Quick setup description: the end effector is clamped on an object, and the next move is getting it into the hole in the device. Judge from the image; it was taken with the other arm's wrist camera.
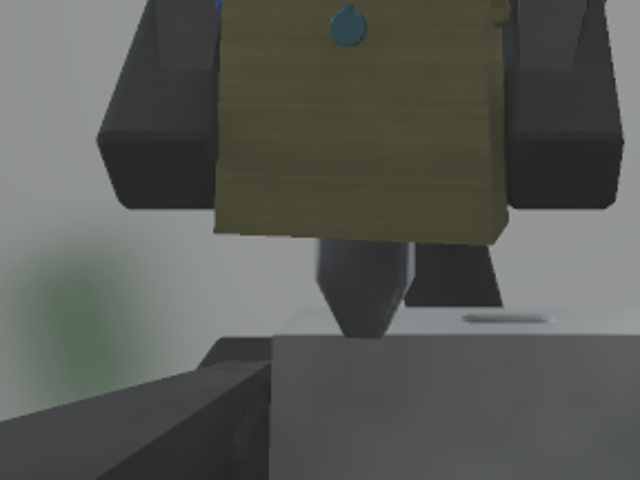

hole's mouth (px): [508, 318]
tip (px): [364, 335]
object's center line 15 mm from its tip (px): [364, 149]
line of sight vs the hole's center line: 79.6 deg
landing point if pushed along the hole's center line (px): [364, 365]
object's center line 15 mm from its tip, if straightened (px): [367, 147]
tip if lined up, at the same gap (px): [508, 294]
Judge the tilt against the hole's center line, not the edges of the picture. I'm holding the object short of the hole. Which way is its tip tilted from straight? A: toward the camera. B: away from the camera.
B
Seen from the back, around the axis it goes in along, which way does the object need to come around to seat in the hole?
Counterclockwise
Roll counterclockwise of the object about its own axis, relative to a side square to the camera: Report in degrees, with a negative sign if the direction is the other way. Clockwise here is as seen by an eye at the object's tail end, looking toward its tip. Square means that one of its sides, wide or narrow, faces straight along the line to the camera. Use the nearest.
-16.9
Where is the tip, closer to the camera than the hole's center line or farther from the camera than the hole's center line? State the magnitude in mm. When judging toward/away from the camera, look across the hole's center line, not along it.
19.2 mm closer
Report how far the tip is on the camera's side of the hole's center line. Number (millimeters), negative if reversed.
+19.2
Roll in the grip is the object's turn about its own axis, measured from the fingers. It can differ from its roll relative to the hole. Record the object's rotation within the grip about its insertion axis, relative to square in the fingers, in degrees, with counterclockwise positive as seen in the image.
-10.6°
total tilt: 7.1 deg
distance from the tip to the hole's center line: 23.1 mm
